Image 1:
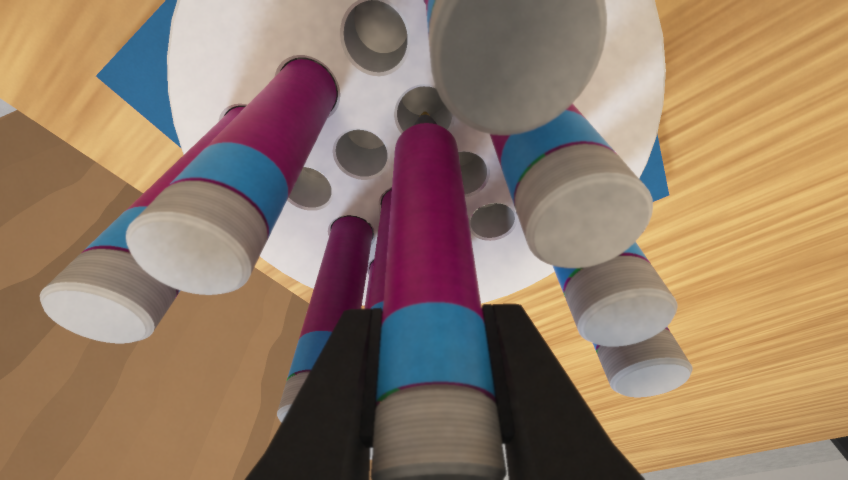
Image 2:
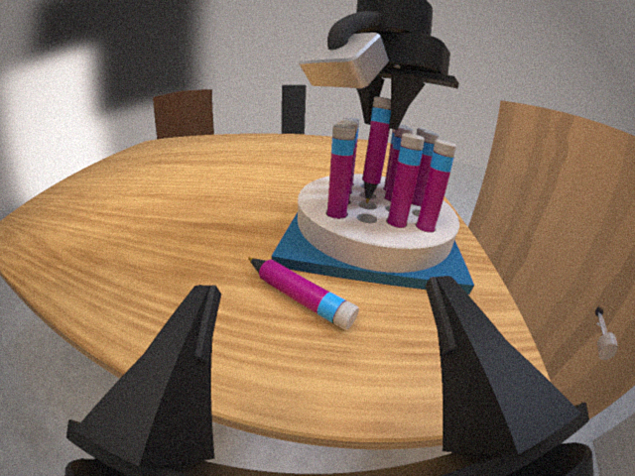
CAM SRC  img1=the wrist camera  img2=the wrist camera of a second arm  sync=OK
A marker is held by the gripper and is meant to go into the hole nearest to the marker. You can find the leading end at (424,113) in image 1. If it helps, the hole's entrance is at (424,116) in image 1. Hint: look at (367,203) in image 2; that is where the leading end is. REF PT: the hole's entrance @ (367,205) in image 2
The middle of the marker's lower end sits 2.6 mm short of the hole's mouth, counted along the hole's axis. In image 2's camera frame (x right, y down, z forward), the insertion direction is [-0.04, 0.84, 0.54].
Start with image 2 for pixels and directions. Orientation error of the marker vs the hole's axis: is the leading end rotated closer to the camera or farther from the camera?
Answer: Closer
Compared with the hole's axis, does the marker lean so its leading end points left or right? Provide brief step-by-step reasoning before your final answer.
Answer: Leading end at (367,203)
50 mm back along its center line: (376,153)
If it were straight, that would be at (373,153)
The difference has a component of 2.1 px right
At about 1.09 px/mm, that's 2.1 / 1.09 = 1.9 mm
Its rear end leans asin(1.9 / 50) = 2° that way, so its leading end points left
Final answer: Left
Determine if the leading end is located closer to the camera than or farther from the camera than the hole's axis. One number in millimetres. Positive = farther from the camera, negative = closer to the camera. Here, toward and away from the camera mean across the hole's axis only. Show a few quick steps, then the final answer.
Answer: Image 2: leading end at (367,203), hole at (367,205)
Image 1: leading end at (424,113), hole at (424,116)
Let g be the gap along the axis, d the offset away from image 2's camera, and s the offset to the right in image 2
s ≈ -0.9 mm
In image 2 it looks 1.8 mm out along the axis: 0.91 g + 0.41 d = 1.8
In image 1 it looks -0.7 mm out along the axis: 0.37 g + 0.82 d + 0.44 s = -0.7
Solving: g = 2.7 mm, d = -1.6 mm
Final answer: -1.6
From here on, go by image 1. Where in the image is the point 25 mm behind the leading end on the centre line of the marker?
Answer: (426,156)
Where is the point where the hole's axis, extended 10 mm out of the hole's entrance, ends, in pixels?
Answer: (425,128)
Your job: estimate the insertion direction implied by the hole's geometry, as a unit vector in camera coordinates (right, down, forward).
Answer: [-0.01, -0.66, 0.75]
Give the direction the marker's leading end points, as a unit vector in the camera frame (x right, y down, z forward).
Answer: [-0.02, -0.73, 0.69]
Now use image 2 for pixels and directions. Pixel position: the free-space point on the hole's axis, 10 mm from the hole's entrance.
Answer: (369,195)
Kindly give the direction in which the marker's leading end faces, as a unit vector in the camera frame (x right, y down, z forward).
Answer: [-0.10, 0.87, 0.48]
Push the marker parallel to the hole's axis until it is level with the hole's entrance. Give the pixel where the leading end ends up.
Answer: (366,205)
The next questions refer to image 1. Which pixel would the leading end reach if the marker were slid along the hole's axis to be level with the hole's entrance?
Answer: (424,110)
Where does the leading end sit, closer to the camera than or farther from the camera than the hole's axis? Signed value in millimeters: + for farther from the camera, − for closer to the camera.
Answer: -1.8
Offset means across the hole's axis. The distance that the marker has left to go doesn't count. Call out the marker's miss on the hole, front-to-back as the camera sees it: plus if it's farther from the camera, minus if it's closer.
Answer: -1.8 mm
